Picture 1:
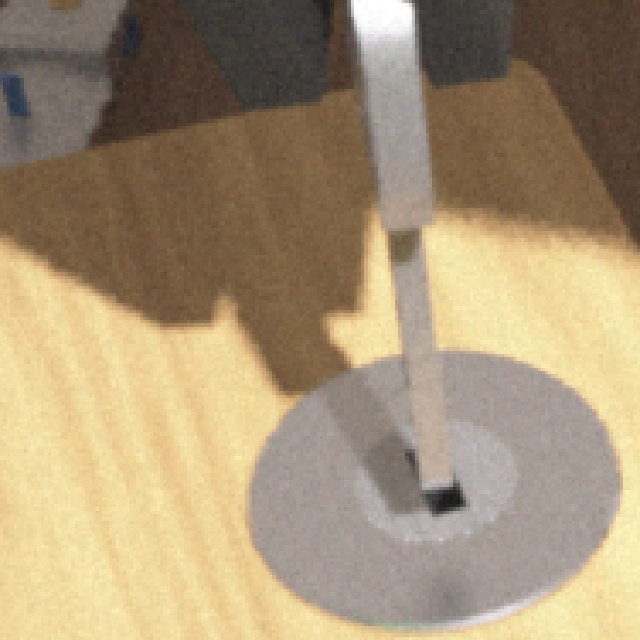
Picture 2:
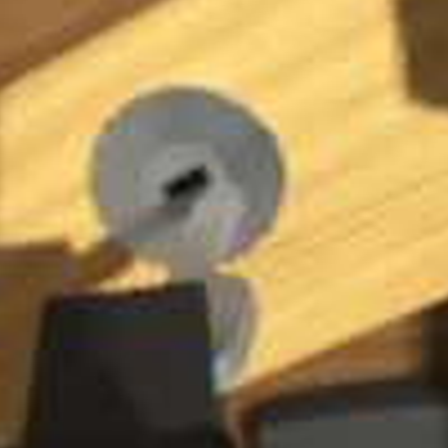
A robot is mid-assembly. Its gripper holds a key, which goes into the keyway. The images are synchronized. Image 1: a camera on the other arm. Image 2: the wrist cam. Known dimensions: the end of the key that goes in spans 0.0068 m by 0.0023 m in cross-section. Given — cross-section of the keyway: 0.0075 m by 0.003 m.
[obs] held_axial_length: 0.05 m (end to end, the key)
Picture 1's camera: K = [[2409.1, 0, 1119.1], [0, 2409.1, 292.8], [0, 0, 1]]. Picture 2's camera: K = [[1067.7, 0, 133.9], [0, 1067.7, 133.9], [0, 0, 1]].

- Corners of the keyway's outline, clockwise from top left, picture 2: (159, 185), (202, 164), (212, 180), (169, 201)
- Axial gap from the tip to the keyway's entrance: 7.4 mm
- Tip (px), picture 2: (223, 192)
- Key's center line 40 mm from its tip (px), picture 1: (379, 40)
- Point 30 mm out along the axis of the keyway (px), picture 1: (407, 218)

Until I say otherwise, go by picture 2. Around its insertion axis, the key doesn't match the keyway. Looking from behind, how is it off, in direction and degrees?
Clockwise by 10°
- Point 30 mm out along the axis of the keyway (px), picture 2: (168, 272)

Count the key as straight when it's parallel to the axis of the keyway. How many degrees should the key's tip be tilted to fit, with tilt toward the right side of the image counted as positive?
-8°

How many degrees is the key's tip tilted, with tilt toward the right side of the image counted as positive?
8°
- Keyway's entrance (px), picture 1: (436, 479)
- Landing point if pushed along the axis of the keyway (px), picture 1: (441, 538)

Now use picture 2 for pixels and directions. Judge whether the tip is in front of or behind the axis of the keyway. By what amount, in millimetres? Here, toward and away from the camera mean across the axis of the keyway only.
In front, 2.4 mm

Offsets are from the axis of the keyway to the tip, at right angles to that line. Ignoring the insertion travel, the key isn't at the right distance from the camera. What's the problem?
It's too close to the camera.
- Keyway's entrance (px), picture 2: (185, 183)
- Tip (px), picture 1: (435, 479)
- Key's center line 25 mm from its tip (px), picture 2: (184, 279)

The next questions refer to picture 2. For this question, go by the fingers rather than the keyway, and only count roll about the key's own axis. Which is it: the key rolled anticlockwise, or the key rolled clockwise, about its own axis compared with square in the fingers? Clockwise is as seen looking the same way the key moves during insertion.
Anticlockwise
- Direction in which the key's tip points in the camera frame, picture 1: [-0.07, 0.80, 0.60]
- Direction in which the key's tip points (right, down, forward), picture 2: [0.27, -0.37, 0.89]

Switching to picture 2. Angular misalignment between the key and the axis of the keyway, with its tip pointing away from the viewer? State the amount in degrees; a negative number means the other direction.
-4

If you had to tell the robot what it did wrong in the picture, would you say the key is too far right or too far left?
I'd say it's too far right.

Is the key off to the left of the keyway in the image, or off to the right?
It's off to the right.
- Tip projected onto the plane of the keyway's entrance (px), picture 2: (225, 174)
